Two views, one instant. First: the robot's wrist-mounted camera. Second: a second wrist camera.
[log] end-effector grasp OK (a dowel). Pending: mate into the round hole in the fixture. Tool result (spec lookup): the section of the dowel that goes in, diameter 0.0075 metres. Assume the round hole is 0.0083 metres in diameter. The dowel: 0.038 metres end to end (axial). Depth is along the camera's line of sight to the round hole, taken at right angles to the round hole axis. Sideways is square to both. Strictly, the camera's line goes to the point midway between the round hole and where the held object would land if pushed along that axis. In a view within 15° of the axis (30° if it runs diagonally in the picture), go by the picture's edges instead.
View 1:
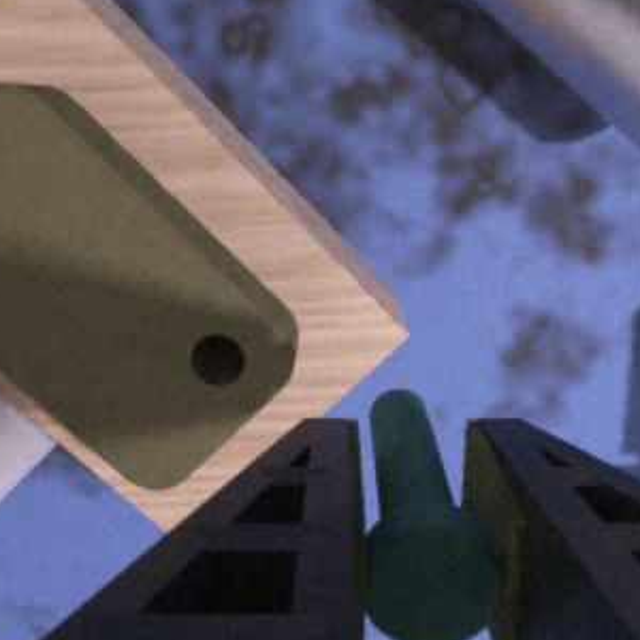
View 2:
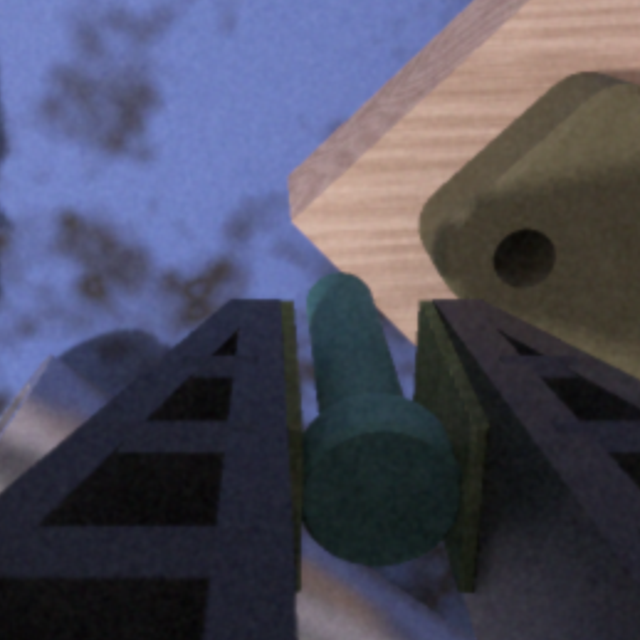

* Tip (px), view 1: (398, 415)
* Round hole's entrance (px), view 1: (217, 360)
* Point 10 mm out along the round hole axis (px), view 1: (207, 383)
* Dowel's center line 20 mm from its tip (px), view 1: (412, 489)
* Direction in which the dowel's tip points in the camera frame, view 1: [0.00, -0.34, 0.94]
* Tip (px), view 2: (339, 303)
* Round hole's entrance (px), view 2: (524, 258)
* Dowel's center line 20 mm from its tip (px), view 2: (356, 384)
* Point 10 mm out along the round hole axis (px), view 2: (546, 284)
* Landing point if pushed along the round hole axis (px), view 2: (328, 251)
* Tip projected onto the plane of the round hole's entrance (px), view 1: (388, 367)
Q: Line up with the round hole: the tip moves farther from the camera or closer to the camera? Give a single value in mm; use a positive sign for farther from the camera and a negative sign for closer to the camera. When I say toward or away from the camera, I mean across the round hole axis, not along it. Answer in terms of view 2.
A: 13.9
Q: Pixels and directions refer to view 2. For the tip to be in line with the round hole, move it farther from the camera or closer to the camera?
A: Farther
